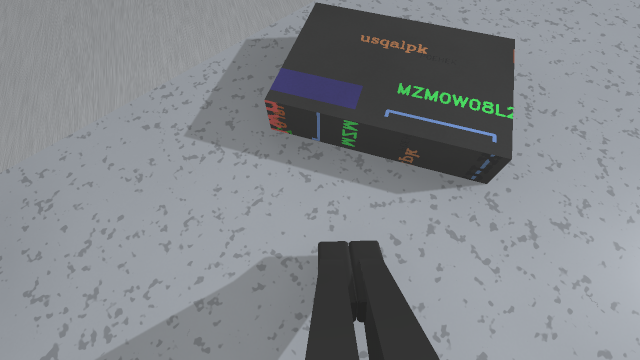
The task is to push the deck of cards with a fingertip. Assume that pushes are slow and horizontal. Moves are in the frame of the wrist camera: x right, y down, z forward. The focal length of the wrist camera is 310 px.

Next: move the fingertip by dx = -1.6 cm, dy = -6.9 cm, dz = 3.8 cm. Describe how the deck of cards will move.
It slides, and turns clockwise by about 25° (seen from above).

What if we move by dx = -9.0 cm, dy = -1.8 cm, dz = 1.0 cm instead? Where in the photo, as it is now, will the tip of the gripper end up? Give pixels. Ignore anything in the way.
(114, 197)

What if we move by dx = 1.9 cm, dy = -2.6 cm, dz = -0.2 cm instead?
(402, 178)

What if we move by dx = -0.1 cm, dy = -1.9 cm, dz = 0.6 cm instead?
(343, 196)

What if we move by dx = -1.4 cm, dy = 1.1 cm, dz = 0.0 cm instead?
(310, 281)
